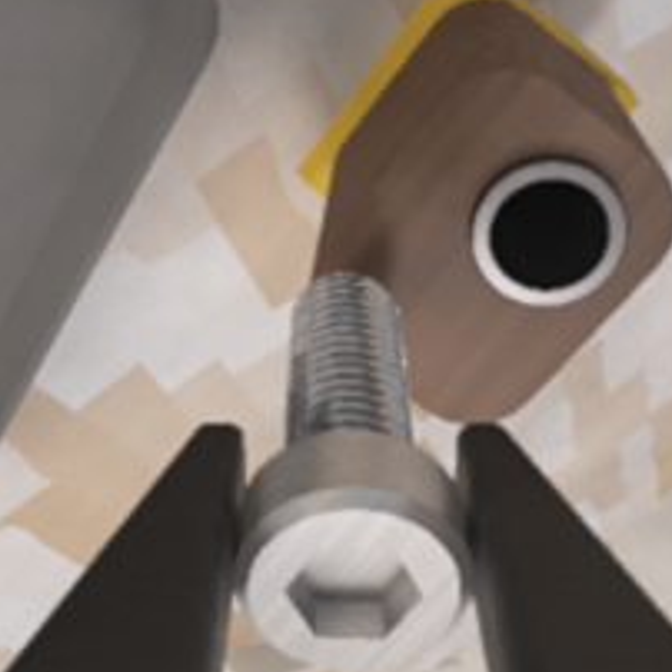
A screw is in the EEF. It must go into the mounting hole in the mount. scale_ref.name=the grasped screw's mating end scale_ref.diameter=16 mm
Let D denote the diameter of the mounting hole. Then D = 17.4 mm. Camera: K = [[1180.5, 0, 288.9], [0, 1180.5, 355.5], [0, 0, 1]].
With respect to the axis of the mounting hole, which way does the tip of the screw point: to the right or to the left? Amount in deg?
Left, 3 deg

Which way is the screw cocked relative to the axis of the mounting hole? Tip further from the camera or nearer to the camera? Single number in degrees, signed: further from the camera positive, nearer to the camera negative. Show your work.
Tip at (344, 319)
50 mm back along its center line: (352, 548)
If it were straight, that would be at (320, 514)
The difference has a component of 37.4 px further from the camera
At about 7.91 px/mm, that's 37.4 / 7.91 = 4.7 mm
Its rear end leans asin(4.7 / 50) = 5° that way, so its tip points nearer to the camera
Answer: -5

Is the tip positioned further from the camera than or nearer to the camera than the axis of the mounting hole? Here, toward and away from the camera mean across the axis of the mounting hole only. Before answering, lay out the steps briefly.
Tip at (344, 319), mounting hole at (548, 236)
Gap along the axis ≈ 7.1 mm
Pushed straight in, it lands at (347, 299)
Its miss has a component of 47.3 px further from the camera
Scale that way ≈ 6.39 px/mm
Offset = 47.3 / 6.39 = 7.4 mm
Answer: Further
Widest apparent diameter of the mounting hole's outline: 125 px
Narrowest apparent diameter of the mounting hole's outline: 112 px
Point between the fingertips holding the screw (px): (350, 460)
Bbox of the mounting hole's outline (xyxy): [487, 177, 611, 292]
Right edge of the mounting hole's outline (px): (611, 231)
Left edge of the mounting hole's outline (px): (487, 241)
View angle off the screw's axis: 29 deg
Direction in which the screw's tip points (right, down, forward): [0.02, -0.52, 0.86]
